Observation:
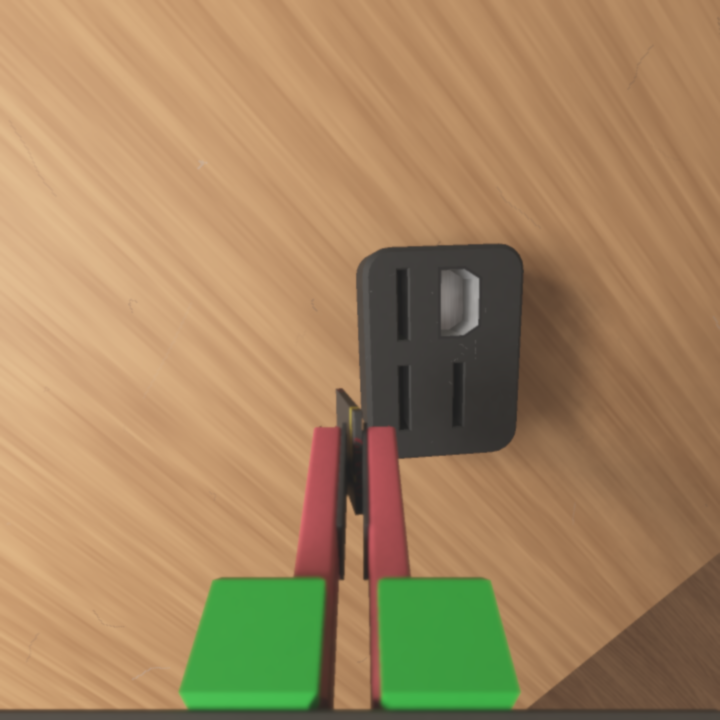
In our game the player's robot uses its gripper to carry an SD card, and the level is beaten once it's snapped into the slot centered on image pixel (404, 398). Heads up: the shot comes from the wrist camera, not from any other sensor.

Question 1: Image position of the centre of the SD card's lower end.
(339, 427)
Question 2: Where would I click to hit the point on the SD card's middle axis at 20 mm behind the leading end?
(350, 447)
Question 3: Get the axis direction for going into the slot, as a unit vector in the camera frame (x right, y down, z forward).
[-0.08, -0.20, 0.98]
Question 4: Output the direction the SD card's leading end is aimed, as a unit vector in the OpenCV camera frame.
[-0.18, -0.09, 0.98]
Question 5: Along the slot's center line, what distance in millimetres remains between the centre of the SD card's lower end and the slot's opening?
31 mm
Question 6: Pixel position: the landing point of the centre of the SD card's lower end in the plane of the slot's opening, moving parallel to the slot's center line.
(337, 397)
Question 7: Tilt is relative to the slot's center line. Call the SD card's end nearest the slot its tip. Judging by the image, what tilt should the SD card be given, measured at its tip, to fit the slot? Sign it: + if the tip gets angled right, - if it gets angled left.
7.6°
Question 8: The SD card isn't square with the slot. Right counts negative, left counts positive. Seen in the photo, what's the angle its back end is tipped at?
-7.6°
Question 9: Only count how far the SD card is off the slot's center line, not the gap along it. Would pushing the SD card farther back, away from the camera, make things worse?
No
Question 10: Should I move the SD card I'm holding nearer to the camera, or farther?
I should move it farther.
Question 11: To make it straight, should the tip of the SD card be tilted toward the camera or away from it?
The tip should be tilted 4.0° toward the camera.
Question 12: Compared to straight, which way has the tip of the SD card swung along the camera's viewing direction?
Away from the camera
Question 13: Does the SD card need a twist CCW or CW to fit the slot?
It needs a 2.0° twist CCW.
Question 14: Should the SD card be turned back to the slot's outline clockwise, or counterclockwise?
counterclockwise
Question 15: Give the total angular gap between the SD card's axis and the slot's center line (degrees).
8.6
